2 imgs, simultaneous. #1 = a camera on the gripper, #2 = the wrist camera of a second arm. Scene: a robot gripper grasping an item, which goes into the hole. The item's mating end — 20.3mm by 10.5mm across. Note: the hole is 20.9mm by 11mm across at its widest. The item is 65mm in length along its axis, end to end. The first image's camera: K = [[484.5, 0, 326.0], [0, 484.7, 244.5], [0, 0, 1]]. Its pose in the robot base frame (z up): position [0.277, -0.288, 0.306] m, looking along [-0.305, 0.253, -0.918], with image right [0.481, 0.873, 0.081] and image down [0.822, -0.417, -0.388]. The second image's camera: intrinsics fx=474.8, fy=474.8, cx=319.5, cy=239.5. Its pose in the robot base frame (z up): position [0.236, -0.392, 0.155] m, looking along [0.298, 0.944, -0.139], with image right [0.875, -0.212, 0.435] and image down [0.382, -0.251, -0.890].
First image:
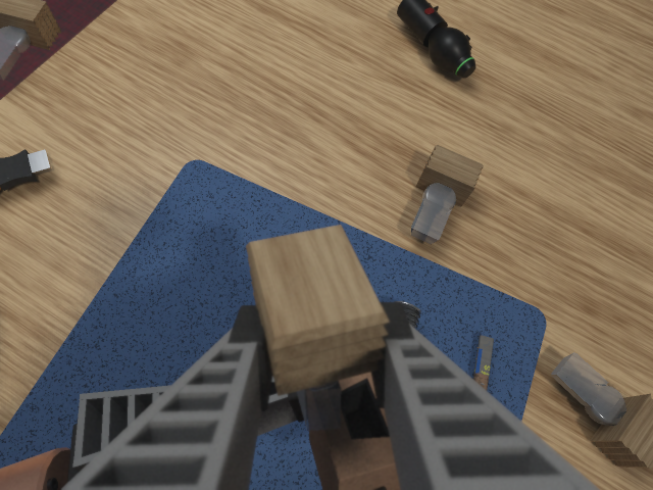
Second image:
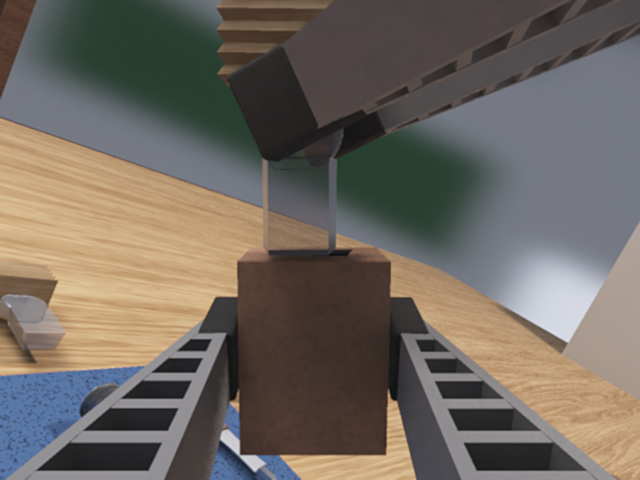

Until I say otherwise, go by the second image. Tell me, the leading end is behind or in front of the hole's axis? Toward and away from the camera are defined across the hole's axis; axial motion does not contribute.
In front
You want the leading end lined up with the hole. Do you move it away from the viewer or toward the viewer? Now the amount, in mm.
14.6 mm away
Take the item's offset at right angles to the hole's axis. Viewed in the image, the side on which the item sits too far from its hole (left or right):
Left
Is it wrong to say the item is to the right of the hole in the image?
Yes
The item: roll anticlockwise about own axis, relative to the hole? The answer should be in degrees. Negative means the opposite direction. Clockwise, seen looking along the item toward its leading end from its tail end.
0
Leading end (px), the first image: (316, 406)
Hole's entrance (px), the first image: (361, 410)
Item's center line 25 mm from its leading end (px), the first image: (314, 364)
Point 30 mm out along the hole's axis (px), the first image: (365, 359)
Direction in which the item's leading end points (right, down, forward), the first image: [0.01, 0.74, 0.67]
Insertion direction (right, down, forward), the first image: [0.00, 0.74, 0.67]
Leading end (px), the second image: (298, 252)
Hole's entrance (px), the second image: (315, 252)
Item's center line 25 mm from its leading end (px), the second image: (299, 158)
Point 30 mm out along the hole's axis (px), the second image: (316, 150)
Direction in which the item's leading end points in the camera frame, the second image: [-0.01, 0.99, 0.12]
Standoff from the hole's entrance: 2.0 mm
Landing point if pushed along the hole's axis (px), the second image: (298, 260)
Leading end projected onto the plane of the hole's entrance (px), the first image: (316, 410)
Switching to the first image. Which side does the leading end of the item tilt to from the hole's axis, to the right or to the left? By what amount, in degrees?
0 degrees
